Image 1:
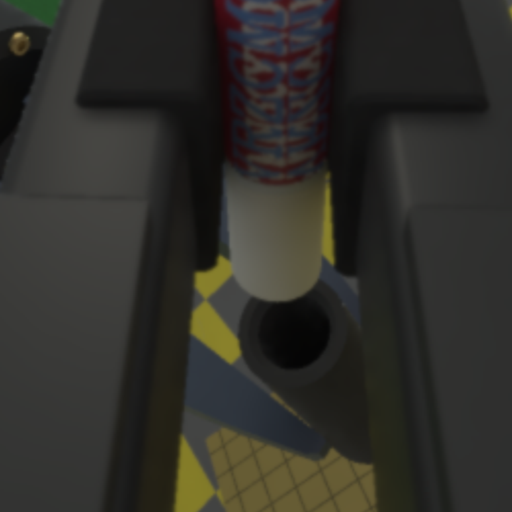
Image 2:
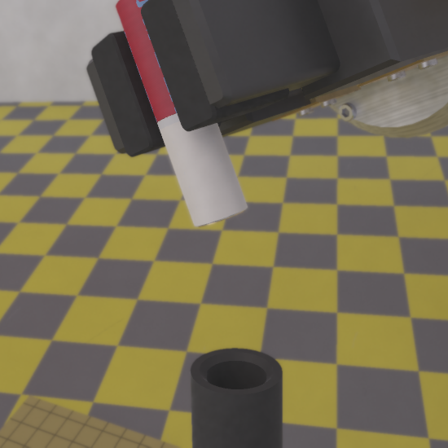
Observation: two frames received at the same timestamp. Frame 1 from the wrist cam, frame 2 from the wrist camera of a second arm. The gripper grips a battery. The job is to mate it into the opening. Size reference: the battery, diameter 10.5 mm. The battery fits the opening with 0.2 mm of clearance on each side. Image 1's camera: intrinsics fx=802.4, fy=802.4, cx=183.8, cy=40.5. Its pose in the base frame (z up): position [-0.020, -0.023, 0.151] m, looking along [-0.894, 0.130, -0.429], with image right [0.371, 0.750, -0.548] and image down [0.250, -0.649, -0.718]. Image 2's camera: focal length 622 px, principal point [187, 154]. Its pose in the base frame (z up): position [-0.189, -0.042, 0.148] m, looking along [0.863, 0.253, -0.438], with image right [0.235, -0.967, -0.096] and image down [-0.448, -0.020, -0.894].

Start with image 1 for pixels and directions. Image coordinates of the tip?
[275, 263]
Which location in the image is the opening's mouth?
[291, 328]
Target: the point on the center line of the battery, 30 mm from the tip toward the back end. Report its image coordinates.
[276, 76]
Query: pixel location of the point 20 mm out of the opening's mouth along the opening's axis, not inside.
[240, 269]
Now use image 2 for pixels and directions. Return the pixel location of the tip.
[221, 218]
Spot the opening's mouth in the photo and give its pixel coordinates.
[236, 369]
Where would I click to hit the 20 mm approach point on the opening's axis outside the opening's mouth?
[235, 263]
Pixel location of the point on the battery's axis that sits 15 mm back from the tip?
[194, 142]
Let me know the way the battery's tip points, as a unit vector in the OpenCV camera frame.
[0.34, 0.94, -0.03]
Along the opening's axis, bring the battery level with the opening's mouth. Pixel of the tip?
[223, 350]
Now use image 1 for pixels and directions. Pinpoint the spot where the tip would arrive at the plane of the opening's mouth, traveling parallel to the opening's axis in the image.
[339, 343]
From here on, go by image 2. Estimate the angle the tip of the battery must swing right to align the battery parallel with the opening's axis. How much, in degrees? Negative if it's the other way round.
-19
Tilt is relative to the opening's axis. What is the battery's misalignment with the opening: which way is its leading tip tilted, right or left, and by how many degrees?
Right, 19 degrees
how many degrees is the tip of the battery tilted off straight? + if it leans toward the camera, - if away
+10°
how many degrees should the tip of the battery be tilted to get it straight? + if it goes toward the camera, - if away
-10°
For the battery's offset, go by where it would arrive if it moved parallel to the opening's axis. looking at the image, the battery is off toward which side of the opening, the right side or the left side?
the left side
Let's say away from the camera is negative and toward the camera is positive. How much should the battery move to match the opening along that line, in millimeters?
+7.1 mm
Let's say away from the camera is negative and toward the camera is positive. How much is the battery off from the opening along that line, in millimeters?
-7.1 mm
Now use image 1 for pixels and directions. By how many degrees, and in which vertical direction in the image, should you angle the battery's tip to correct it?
7° up
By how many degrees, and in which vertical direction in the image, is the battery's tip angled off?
7° down
